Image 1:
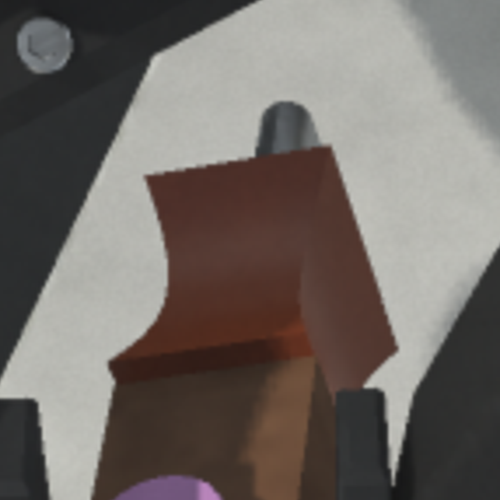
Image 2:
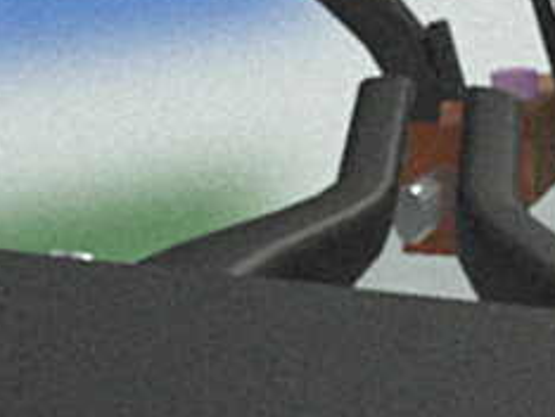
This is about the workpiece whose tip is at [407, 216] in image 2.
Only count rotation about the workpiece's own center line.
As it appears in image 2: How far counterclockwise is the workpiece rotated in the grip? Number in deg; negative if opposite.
-15
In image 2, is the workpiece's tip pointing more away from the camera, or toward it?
Toward
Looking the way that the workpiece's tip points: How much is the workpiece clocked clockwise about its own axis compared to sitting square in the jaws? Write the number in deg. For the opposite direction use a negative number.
-15
